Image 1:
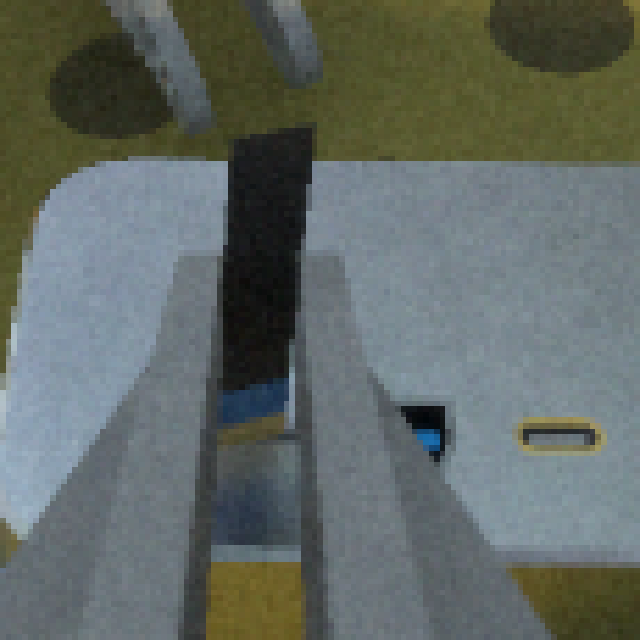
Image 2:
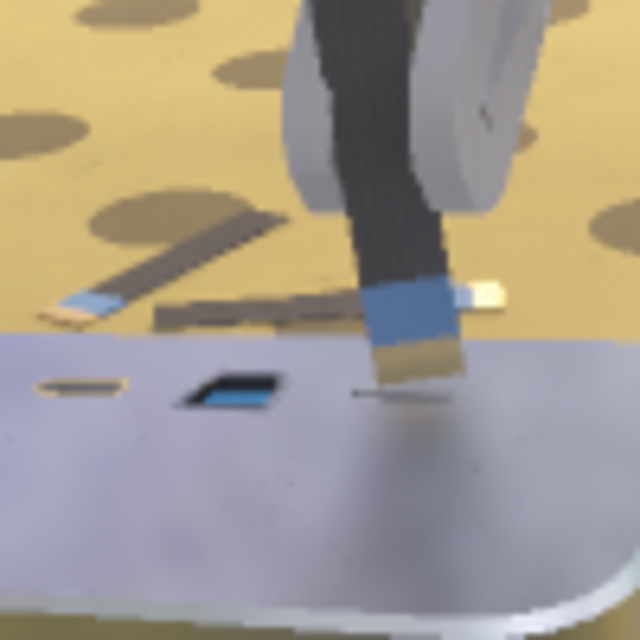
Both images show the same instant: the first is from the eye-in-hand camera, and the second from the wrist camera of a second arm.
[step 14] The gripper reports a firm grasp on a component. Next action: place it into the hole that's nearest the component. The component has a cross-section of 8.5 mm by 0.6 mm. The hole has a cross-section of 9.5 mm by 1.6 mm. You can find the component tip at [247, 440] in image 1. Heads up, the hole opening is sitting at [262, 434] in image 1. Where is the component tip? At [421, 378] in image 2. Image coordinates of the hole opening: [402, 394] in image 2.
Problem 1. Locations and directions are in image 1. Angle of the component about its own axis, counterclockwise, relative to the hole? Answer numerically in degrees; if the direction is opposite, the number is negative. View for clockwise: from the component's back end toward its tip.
18
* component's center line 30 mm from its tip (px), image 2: [369, 75]
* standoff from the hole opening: 1.0 mm
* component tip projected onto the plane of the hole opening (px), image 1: [247, 445]
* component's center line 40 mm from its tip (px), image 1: [268, 194]
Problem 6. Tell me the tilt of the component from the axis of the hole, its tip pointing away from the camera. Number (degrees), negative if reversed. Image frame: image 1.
0
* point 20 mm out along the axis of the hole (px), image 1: [264, 320]
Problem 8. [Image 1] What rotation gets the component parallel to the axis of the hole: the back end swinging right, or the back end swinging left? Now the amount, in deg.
left, 3 deg
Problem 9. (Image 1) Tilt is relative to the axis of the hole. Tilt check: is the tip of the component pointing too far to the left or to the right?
left
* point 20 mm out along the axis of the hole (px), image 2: [376, 194]
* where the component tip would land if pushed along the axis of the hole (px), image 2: [423, 388]
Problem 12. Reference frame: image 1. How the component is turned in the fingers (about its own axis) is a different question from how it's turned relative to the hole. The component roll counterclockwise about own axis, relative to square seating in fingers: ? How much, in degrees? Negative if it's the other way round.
18
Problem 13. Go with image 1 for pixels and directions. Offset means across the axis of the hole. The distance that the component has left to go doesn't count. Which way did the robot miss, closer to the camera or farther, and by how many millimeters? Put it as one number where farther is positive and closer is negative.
-1.4 mm
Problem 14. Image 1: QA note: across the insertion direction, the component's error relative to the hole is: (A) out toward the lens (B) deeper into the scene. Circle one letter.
A
